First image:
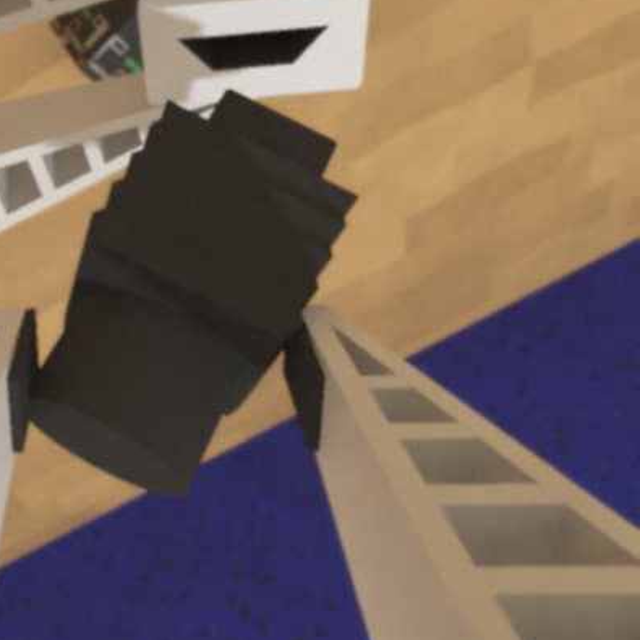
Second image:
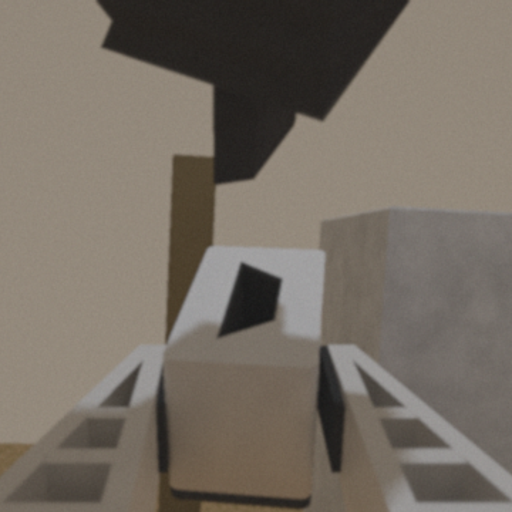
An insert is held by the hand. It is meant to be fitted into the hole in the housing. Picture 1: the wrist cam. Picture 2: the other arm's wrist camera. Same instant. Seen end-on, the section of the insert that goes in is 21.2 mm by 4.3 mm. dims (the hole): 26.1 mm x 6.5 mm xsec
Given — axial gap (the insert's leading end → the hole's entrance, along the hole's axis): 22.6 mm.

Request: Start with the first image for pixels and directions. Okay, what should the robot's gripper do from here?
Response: Swing the insert's tail end 26 deg right, pivoting on its tip. Turn it 20 deg counterclockwise, as seen from its tail end. Shift the insert 2.6 mm left and 1.0 mm to the near side. Then slide it straight in.
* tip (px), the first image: (278, 122)
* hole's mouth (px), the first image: (252, 50)
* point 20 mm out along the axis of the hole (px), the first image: (261, 111)
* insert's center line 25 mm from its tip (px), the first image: (224, 221)
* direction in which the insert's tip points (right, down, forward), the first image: [0.44, -0.73, 0.52]
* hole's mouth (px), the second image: (254, 297)
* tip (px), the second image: (261, 147)
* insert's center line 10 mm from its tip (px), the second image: (264, 88)
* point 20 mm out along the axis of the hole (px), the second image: (255, 170)
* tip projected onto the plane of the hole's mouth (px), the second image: (260, 290)
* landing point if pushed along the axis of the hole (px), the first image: (267, 52)
